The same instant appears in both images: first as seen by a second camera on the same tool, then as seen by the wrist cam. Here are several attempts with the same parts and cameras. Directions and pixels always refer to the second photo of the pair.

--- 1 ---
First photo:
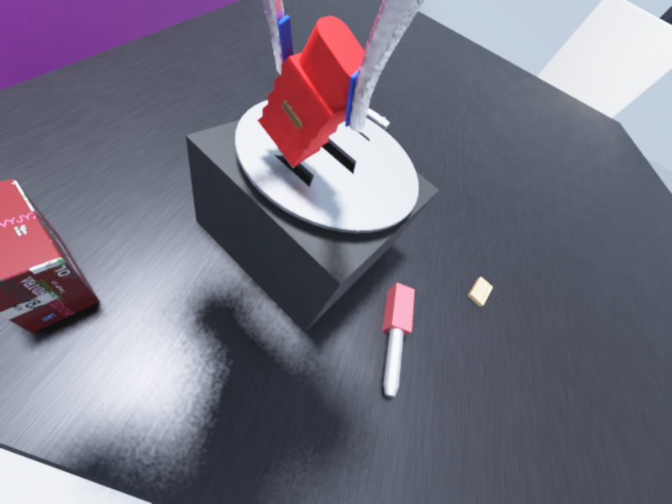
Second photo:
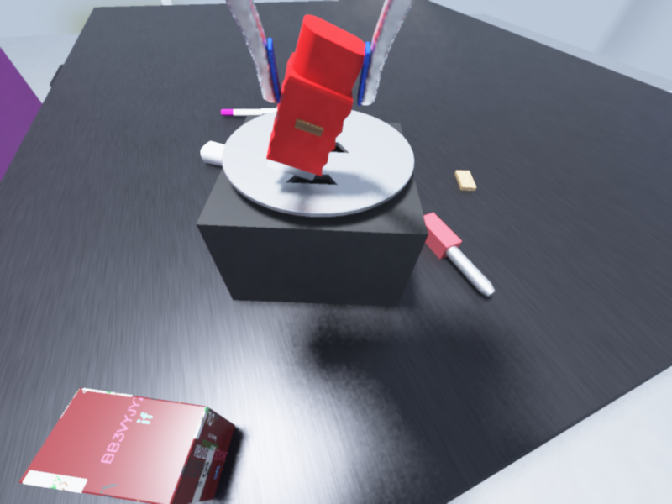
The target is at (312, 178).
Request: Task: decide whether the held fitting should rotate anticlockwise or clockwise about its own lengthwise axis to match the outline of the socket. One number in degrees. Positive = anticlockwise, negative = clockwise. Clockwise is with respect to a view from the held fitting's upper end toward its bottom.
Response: -3
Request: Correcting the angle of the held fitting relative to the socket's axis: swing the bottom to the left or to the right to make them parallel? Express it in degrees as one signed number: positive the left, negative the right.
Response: -19
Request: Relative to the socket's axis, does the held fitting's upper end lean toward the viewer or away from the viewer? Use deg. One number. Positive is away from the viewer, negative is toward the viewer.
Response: -6
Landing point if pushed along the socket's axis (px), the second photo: (291, 179)

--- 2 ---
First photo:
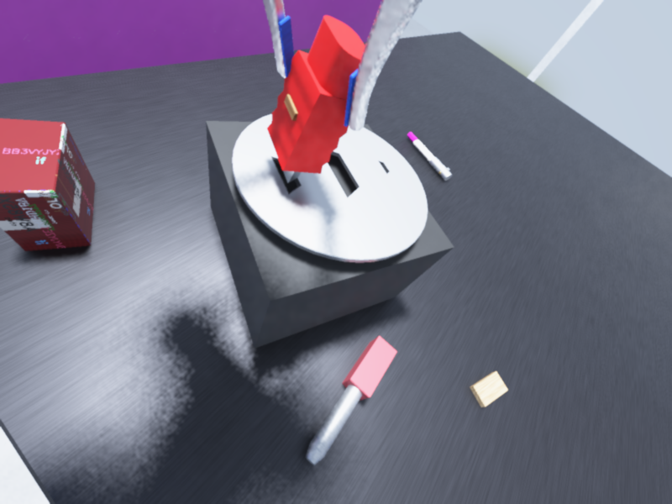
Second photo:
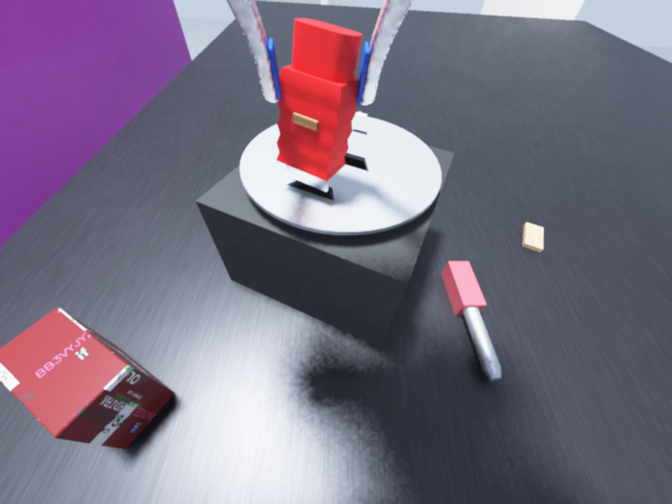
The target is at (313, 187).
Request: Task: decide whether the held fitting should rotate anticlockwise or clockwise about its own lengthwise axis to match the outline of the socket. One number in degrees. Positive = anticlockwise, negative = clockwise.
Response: 2
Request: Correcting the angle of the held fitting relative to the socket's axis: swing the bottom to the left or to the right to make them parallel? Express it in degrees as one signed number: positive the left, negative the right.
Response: -8
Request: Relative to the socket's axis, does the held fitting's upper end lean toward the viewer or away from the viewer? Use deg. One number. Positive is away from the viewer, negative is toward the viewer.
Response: 6
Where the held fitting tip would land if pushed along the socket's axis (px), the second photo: (309, 186)

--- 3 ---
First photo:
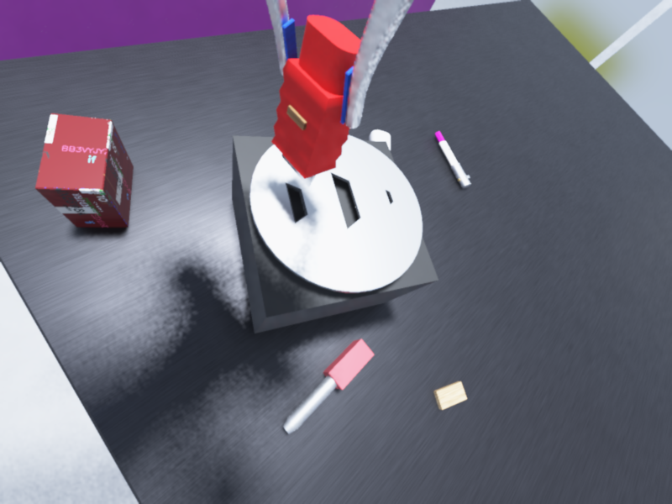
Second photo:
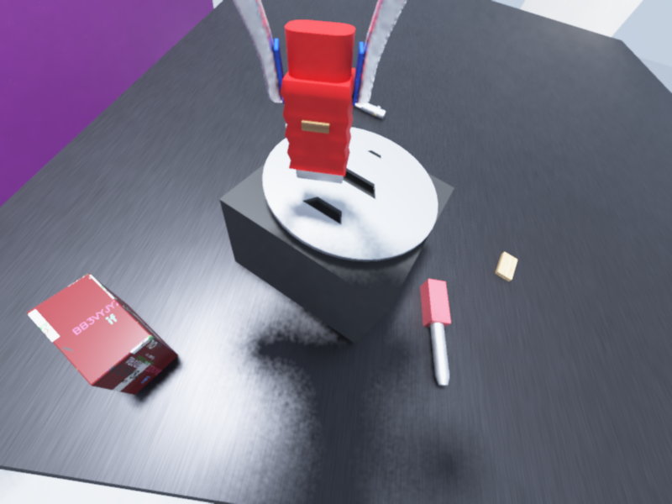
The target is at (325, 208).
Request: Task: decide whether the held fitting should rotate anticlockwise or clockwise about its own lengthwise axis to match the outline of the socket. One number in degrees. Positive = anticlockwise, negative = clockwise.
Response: -22
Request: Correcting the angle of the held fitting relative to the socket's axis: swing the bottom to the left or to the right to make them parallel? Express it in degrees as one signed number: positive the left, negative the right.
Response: 9
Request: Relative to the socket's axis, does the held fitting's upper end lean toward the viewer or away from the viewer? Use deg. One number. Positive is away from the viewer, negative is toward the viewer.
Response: 7
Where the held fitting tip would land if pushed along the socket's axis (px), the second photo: (315, 205)

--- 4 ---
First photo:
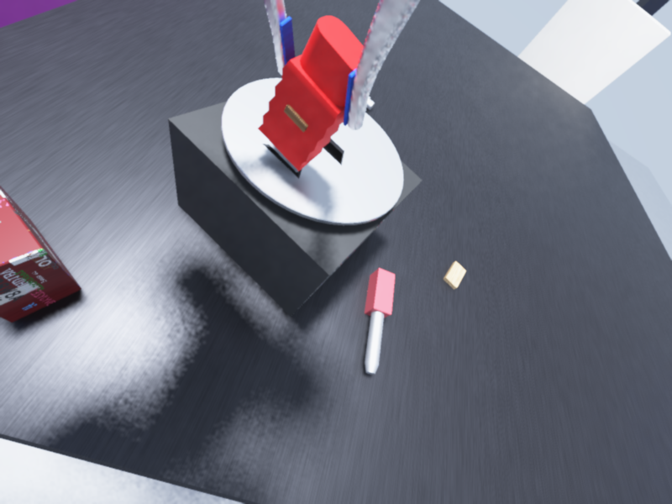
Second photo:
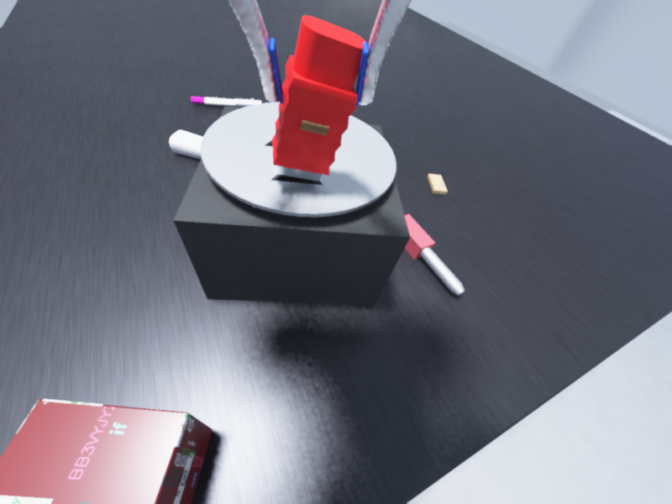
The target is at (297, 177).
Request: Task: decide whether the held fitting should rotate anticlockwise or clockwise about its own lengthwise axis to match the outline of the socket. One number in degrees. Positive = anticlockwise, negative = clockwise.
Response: -7
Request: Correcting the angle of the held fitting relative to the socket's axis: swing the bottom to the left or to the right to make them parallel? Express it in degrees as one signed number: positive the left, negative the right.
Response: -11
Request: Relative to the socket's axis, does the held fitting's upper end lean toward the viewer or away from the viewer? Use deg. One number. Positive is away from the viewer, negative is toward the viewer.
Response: -1
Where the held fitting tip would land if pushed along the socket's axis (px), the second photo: (295, 179)

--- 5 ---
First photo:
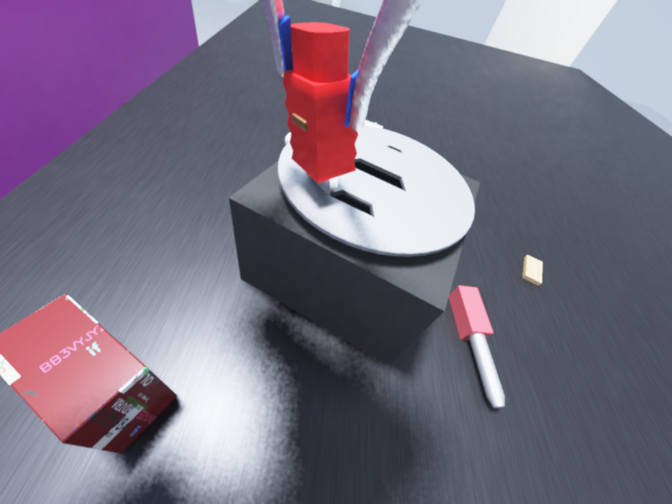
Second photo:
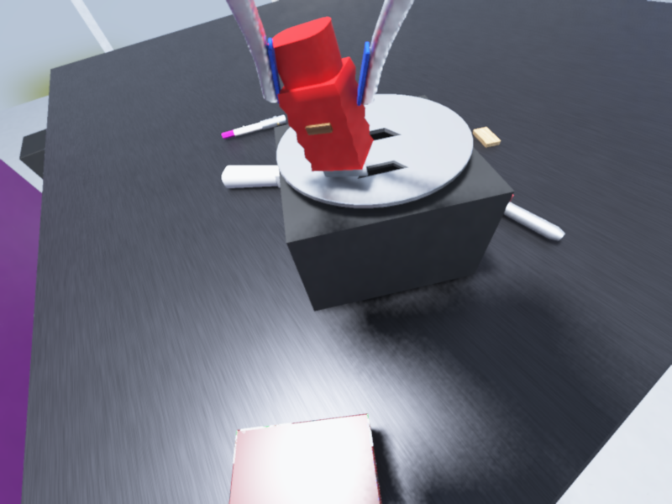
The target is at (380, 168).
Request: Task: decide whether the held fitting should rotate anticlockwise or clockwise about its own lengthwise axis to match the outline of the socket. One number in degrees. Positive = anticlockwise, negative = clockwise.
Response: 30
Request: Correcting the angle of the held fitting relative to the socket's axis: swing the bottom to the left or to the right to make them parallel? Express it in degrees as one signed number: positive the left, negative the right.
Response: 11
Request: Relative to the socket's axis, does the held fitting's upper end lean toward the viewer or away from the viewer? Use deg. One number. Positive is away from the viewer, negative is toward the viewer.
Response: -2
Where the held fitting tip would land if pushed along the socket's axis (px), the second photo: (348, 176)

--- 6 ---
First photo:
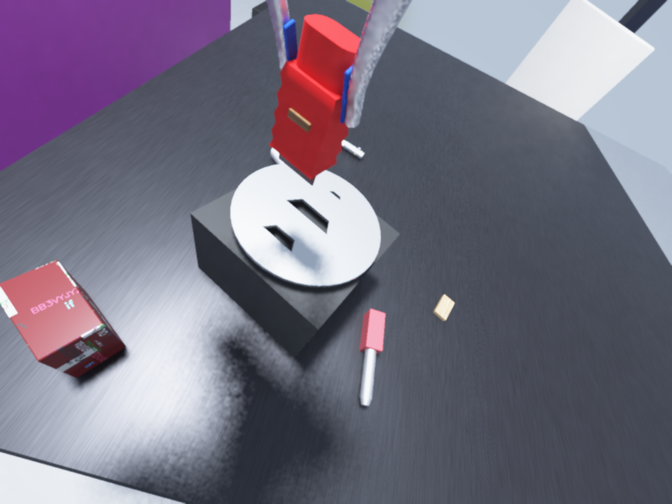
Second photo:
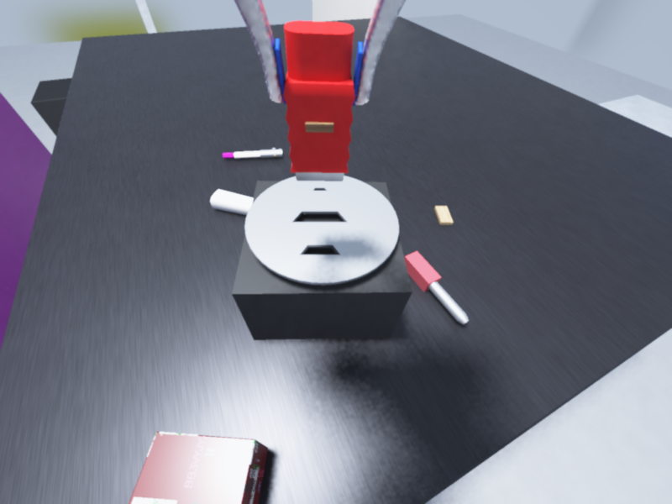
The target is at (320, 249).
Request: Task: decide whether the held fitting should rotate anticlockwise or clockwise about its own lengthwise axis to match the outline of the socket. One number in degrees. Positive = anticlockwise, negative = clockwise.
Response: 0
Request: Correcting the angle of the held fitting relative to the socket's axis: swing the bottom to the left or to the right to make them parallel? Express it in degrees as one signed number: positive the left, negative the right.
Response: 0
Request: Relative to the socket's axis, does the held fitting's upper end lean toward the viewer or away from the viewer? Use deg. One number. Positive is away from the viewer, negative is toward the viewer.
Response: 0
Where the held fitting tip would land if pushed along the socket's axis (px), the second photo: (320, 249)
